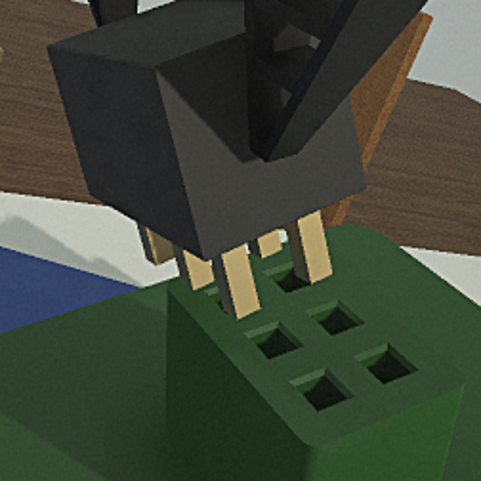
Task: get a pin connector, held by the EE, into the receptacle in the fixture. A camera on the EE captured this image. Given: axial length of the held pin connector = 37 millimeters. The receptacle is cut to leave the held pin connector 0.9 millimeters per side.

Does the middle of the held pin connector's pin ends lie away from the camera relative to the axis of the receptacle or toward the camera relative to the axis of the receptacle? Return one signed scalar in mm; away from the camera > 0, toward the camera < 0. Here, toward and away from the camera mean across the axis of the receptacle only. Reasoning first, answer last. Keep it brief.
Leading end at [232, 266], receptacle at [304, 328]
Gap along the axis ≈ 15.3 mm
Pushed straight in, it lands at [227, 343]
Its miss has a component of 25.7 px toward the camera
Scale that way ≈ 4.17 px/mm
Offset = 25.7 / 4.17 = 6.2 mm
Final answer: -6.2

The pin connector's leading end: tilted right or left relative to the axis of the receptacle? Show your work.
Leading end at [232, 266]
30 mm back along its center line: [185, 76]
If it were straight, that would be at [243, 84]
The difference has a component of 61.4 px left
At about 7.4 px/mm, that's 61.4 / 7.4 = 8.3 mm
Its tail end leans asin(8.3 / 30) = 16° that way, so its leading end points right
Final answer: Right

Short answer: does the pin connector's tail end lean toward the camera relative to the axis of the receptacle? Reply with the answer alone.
No

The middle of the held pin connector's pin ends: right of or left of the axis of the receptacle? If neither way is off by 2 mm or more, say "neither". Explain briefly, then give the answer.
Leading end at [232, 266], receptacle at [304, 328]
Gap along the axis ≈ 15.3 mm
Pushed straight in, it lands at [227, 343]
Its miss has a component of 75.6 px left
Scale that way ≈ 6.44 px/mm
Offset = 75.6 / 6.44 = 11.7 mm
Final answer: Left

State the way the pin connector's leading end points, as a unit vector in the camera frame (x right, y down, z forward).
[0.27, 0.92, 0.29]
